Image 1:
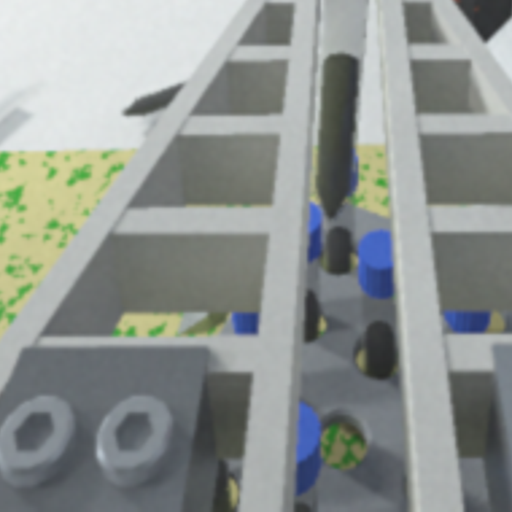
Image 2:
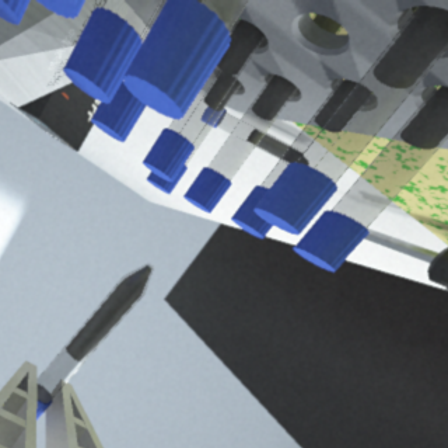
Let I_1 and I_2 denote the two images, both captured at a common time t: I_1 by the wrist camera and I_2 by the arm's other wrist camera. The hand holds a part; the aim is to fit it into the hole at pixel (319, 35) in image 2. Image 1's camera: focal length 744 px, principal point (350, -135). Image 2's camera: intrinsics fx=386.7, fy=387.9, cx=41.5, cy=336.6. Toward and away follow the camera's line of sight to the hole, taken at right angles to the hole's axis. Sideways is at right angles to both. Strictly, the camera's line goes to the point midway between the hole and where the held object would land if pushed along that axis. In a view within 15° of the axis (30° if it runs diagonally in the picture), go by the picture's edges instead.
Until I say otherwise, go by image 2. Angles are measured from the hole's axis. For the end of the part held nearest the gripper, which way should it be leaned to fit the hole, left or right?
right

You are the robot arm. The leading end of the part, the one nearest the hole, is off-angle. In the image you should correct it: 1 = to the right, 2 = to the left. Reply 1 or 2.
2

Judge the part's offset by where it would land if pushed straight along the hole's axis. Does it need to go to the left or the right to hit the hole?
right

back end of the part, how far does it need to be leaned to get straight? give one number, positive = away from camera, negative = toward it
-4°

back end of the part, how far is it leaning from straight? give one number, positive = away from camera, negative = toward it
+4°

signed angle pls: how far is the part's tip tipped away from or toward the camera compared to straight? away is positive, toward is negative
-4°

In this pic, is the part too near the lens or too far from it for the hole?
Too far

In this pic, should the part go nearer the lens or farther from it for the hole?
Nearer
